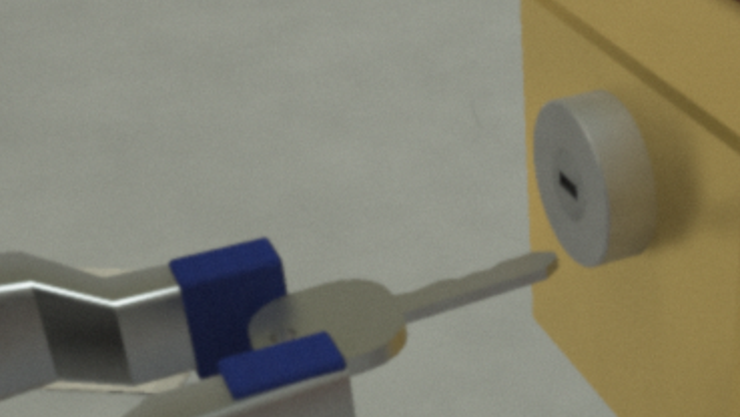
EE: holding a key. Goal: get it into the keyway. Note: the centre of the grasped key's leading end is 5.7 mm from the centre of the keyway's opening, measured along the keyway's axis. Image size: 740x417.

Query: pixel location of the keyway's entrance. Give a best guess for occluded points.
x=568, y=185
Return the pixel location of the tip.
x=556, y=259
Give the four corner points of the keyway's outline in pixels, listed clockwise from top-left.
x=559, y=169, x=577, y=186, x=577, y=201, x=559, y=183
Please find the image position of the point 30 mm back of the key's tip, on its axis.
x=375, y=316
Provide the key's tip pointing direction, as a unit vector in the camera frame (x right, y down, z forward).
[0.89, -0.29, 0.35]
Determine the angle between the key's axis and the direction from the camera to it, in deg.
73.0°
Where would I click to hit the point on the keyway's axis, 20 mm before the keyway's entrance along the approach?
x=452, y=213
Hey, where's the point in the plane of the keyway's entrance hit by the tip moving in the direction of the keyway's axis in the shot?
x=588, y=250
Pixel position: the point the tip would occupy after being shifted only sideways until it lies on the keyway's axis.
x=536, y=193
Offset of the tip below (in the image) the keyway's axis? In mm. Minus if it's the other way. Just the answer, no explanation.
11.1
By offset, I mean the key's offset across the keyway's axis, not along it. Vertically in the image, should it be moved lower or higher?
Higher
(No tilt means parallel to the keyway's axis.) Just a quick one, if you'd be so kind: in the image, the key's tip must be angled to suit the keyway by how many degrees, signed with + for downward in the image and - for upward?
+2.2°
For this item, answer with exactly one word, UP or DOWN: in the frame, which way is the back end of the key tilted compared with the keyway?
DOWN
